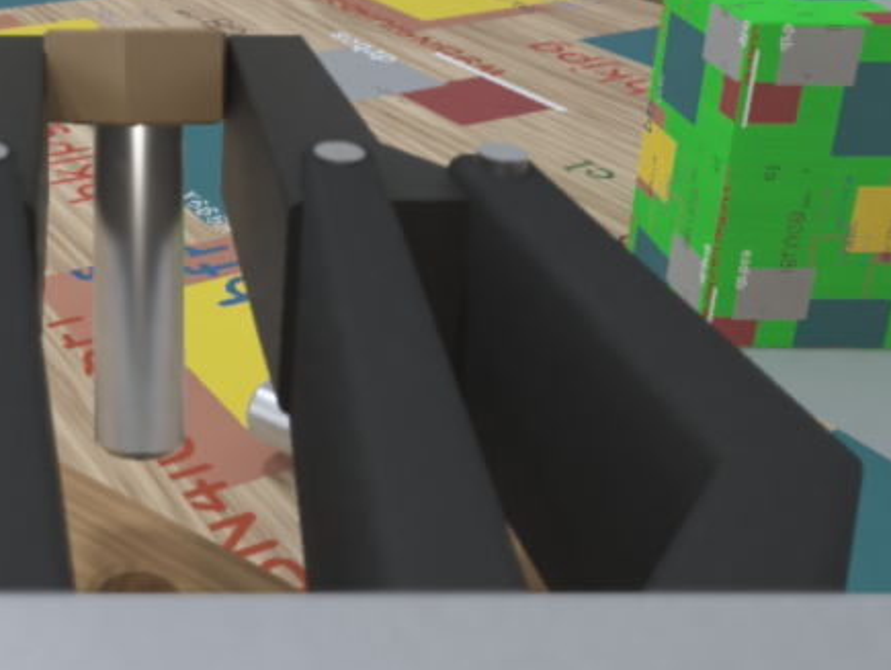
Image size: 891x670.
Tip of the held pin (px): (139, 449)
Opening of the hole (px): (139, 597)
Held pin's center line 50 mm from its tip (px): (137, 52)
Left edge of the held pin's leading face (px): (104, 448)
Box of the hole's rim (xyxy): [93, 564, 184, 631]
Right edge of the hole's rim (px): (184, 599)
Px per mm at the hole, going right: 7.6
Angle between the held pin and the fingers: 109 deg
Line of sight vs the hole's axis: 48 deg
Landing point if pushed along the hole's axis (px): (137, 593)
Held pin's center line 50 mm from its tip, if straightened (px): (146, 76)

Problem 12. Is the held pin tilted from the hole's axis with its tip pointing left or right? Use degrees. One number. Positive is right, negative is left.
1

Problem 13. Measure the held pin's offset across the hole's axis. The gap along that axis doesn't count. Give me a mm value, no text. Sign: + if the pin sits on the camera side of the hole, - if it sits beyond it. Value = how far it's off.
-0.7

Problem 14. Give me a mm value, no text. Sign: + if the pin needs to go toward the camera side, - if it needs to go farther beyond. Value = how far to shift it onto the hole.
0.7

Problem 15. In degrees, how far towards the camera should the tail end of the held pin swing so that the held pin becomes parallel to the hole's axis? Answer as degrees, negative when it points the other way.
19

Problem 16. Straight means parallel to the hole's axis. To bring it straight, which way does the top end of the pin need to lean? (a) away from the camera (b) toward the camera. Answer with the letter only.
b
